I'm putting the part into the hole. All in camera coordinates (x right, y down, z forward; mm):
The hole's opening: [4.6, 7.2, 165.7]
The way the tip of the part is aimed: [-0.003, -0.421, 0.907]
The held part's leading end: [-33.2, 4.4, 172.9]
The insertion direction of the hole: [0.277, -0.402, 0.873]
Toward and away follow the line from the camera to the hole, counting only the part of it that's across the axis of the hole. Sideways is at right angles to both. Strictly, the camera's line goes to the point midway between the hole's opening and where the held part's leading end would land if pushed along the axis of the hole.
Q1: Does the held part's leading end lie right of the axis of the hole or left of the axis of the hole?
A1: left
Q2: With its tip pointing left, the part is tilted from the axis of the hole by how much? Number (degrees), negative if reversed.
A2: +13
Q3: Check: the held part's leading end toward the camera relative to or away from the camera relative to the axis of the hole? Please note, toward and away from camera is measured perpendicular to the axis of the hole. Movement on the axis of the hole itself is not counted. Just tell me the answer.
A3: away
